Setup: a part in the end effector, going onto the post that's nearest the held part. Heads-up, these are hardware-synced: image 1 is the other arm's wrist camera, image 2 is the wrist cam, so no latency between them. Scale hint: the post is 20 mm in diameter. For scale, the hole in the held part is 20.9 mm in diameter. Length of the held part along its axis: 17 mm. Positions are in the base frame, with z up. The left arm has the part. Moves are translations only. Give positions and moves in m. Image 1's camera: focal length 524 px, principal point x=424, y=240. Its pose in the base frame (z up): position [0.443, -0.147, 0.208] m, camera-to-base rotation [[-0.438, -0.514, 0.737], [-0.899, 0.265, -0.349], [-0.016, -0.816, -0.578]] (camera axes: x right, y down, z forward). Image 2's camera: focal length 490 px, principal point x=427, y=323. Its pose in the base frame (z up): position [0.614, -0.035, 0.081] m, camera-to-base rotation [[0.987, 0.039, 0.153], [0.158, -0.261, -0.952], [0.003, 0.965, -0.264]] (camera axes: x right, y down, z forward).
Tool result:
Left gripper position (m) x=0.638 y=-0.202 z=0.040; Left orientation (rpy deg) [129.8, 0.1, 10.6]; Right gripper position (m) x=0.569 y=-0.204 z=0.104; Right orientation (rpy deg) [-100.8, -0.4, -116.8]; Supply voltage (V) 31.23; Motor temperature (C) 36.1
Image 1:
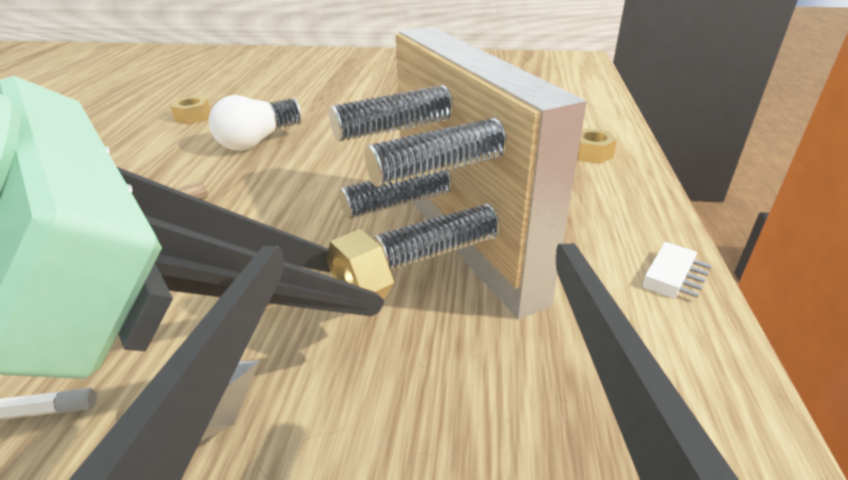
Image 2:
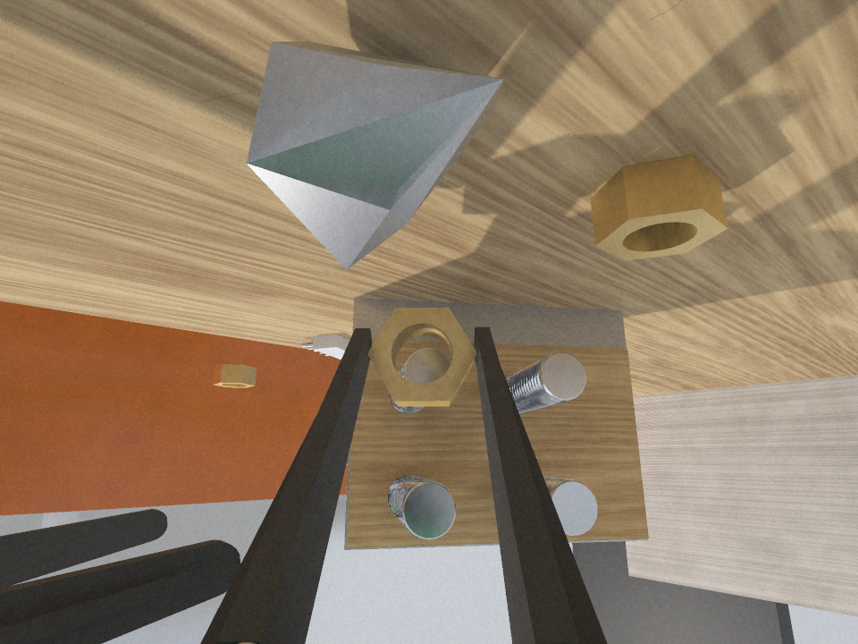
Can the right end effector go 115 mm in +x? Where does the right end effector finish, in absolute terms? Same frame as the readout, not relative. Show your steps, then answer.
Now at x=0.569 y=-0.204 z=0.104
Move by x=0.115 y=0.000 z=0.000
x: 0.569 + 0.115 = 0.684
y: -0.204 + 0.000 = -0.204
z: 0.104 + 0.000 = 0.104
=> x=0.684 y=-0.204 z=0.104

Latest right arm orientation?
[-100.8, -0.4, -116.8]
